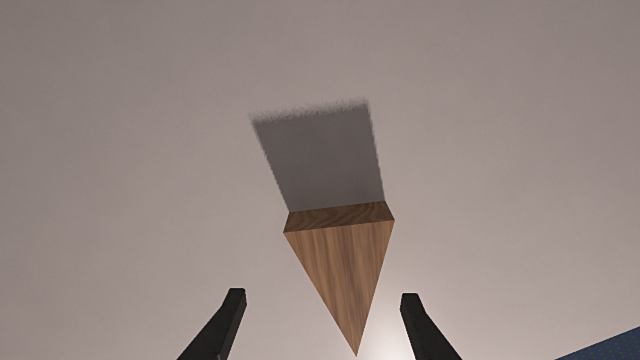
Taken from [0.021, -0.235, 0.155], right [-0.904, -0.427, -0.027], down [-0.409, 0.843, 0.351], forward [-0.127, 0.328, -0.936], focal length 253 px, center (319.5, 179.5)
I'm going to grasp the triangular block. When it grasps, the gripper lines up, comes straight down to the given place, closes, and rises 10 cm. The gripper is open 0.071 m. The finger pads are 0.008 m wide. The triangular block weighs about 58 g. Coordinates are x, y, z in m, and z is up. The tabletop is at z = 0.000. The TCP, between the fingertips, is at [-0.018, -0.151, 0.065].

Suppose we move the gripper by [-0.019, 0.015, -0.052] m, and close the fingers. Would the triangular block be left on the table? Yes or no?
No
